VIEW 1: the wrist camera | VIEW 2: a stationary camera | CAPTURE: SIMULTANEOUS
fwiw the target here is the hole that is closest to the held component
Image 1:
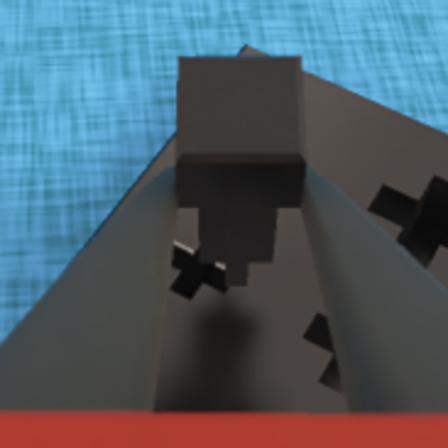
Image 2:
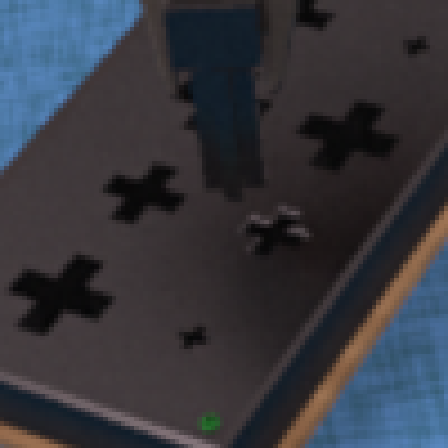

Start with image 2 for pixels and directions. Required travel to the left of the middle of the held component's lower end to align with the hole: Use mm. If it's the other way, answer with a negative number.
-5.5
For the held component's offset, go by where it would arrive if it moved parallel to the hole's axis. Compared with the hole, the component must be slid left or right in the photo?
Right
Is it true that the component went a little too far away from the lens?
Yes
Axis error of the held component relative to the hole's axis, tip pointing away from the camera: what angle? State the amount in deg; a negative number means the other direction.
-8
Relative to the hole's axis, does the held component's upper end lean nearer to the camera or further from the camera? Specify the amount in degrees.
Further, 8°
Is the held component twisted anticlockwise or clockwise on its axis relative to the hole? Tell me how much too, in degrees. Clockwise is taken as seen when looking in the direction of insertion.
Anticlockwise, 30°
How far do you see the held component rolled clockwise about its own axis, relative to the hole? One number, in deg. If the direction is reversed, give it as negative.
-30
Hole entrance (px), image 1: (197, 266)
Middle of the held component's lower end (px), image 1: (236, 254)
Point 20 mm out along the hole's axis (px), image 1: (204, 202)
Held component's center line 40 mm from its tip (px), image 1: (239, 135)
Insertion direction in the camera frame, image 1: [-0.04, 0.62, 0.78]
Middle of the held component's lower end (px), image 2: (236, 185)
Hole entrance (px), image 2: (273, 232)
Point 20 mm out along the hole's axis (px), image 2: (258, 163)
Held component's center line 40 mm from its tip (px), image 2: (215, 19)
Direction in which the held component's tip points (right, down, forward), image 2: [0.01, 0.75, 0.66]
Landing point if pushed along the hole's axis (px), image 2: (244, 222)
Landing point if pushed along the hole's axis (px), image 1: (231, 286)
